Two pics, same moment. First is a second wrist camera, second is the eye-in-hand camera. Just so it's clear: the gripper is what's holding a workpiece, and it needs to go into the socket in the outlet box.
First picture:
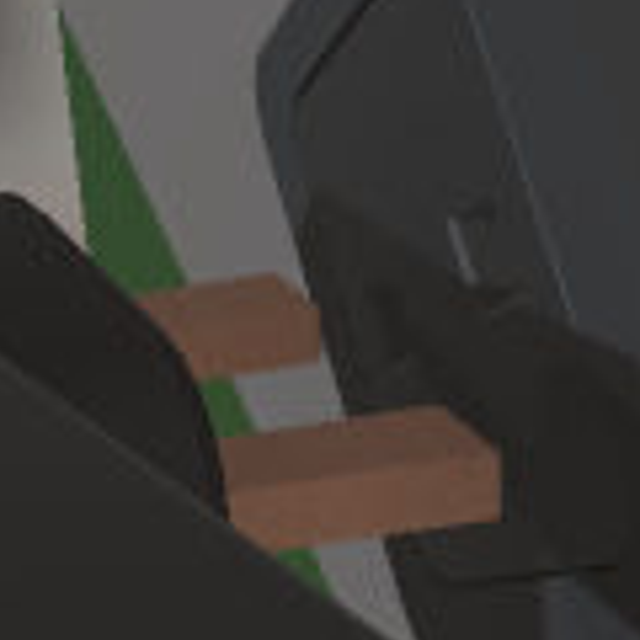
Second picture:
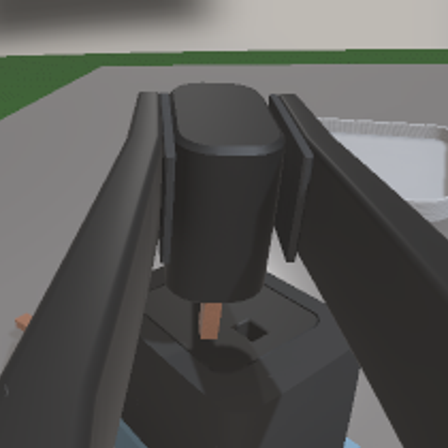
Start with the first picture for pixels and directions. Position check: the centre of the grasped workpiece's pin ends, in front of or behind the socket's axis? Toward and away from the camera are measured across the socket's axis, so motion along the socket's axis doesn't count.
behind
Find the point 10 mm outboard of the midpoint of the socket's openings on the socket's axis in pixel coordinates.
[251, 326]
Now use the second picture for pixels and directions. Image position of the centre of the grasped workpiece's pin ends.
[204, 303]
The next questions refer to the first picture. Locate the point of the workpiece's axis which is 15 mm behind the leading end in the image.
[125, 421]
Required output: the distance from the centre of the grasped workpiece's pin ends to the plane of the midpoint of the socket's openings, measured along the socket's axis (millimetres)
3.4 mm
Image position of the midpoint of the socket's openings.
[431, 290]
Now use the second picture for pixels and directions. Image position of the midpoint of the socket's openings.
[223, 311]
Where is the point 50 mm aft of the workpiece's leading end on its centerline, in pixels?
[221, 128]
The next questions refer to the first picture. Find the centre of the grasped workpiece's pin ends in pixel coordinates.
[382, 380]
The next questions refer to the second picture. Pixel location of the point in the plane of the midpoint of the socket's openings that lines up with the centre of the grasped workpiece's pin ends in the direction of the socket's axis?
[204, 313]
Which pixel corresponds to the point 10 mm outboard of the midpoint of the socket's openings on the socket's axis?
[223, 279]
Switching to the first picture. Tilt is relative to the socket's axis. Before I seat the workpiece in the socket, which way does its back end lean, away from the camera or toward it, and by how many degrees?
Toward the camera, by 8 degrees.
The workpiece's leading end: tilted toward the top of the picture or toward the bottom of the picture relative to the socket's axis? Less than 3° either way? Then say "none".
none
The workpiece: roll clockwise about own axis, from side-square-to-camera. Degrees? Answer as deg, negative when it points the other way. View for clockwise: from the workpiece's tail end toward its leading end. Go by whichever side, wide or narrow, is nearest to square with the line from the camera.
27
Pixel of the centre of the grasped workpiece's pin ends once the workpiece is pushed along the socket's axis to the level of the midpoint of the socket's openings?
[444, 369]
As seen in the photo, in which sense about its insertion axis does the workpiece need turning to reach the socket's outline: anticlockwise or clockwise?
anticlockwise
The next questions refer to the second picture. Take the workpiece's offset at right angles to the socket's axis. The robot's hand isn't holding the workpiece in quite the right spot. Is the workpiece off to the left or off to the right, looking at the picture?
It's off to the left.
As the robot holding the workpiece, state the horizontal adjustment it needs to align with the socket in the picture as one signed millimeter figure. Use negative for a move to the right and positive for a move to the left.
-5.0 mm
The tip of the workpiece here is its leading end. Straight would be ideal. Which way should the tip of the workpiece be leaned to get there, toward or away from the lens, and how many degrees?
Toward the lens, 6°
